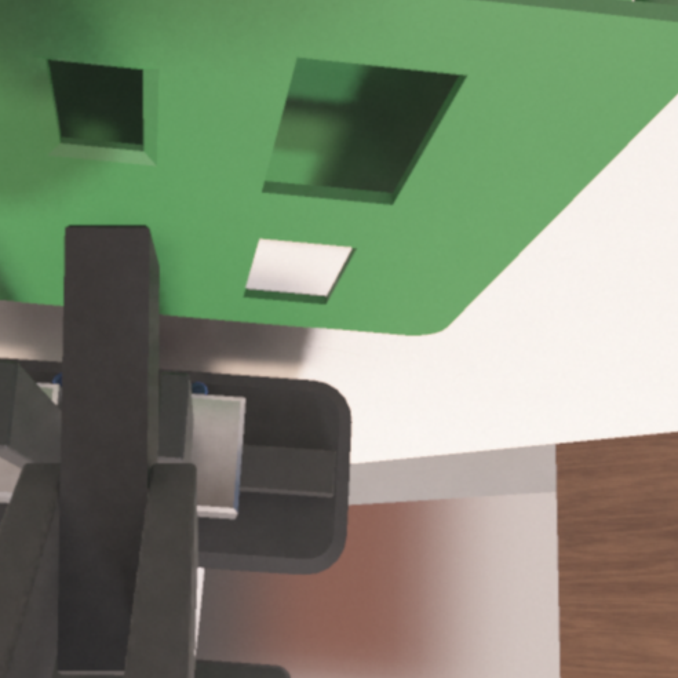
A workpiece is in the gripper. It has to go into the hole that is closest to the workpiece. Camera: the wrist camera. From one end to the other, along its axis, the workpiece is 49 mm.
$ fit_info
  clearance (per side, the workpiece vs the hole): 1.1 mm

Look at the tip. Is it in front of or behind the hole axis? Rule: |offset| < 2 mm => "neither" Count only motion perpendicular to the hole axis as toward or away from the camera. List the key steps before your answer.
Tip at (115, 244), hole at (97, 115)
Gap along the axis ≈ 19.3 mm
Pushed straight in, it lands at (130, 101)
Its miss has a component of 19.5 px toward the viewer
Scale that way ≈ 4.25 px/mm
Offset = 19.5 / 4.25 = 4.6 mm
Answer: In front
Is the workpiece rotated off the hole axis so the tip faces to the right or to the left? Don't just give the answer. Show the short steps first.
Tip at (115, 244)
30 mm back along its center line: (112, 495)
If it were straight, that would be at (91, 491)
The difference has a component of 22.6 px to the right
At about 8.75 px/mm, that's 22.6 / 8.75 = 2.6 mm
Its tail end leans asin(2.6 / 30) = 5° that way, so its tip points to the left
Answer: Left
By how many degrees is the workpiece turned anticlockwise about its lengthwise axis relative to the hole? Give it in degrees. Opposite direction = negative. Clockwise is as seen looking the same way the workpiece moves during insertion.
4
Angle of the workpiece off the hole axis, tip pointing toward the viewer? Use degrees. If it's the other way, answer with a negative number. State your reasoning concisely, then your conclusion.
If it were straight, the workpiece would be seen about 67° from end-on
It's seen about 75° from end-on
Its tail end leans 75 - 67 = 8° away from the viewer, so its tip points toward the viewer
Answer: 8
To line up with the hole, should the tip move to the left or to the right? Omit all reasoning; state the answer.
Left
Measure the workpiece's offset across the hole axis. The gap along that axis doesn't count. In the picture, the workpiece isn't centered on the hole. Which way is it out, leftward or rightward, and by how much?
Rightward, 3.8 mm
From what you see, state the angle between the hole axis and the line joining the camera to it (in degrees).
60
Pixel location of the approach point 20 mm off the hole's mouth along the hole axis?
(82, 260)
